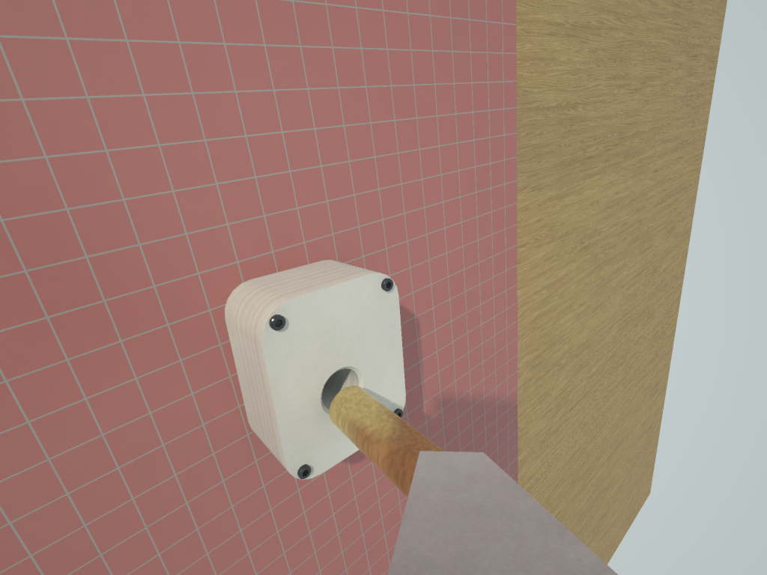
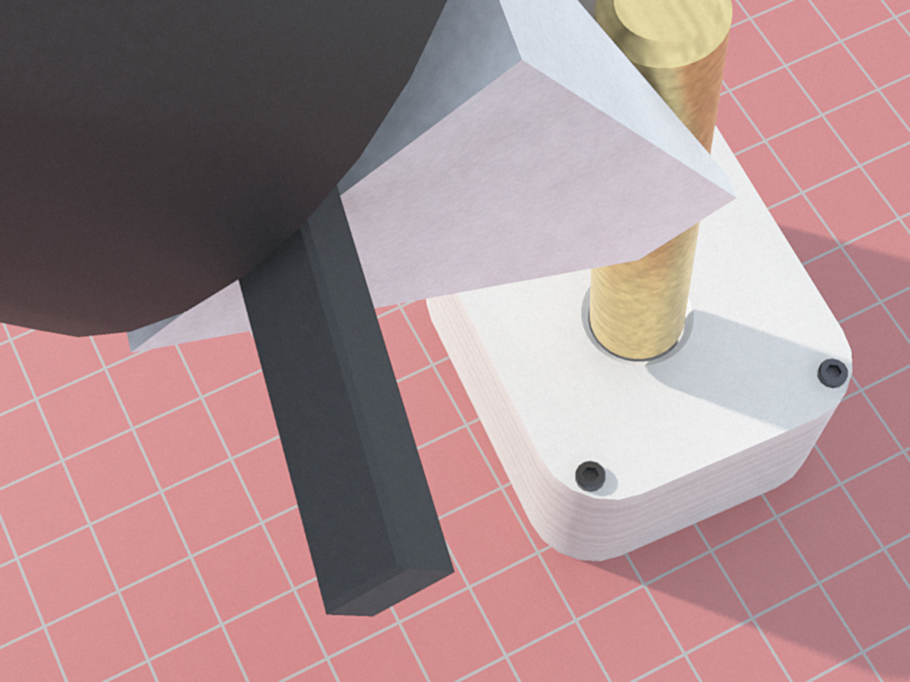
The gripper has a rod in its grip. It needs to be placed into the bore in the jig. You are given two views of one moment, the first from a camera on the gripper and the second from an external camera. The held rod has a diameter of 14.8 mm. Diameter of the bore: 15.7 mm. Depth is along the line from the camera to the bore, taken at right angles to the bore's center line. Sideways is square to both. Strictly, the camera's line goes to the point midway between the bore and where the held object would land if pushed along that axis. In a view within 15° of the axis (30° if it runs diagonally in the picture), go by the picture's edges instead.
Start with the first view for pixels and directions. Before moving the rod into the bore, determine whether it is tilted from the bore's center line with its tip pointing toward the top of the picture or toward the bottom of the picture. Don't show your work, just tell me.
Up
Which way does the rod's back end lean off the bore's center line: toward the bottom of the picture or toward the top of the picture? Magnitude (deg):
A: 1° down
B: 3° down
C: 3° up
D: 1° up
B
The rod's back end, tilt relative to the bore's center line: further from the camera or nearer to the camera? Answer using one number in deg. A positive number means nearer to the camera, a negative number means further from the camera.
+3
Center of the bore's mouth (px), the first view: (343, 391)
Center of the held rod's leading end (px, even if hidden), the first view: (345, 403)
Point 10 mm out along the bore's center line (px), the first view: (360, 403)
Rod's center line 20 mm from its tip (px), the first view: (379, 433)
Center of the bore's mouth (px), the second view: (637, 314)
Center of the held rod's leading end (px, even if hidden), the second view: (636, 320)
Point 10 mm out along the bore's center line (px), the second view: (644, 285)
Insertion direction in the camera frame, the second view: [0.00, 0.43, 0.90]
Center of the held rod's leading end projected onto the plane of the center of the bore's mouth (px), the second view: (634, 330)
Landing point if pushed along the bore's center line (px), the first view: (339, 399)
